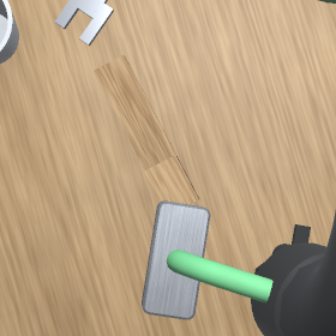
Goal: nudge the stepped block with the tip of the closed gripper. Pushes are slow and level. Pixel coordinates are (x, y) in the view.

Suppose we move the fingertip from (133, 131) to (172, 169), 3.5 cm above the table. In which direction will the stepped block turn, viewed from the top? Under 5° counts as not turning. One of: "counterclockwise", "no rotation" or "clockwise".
no rotation
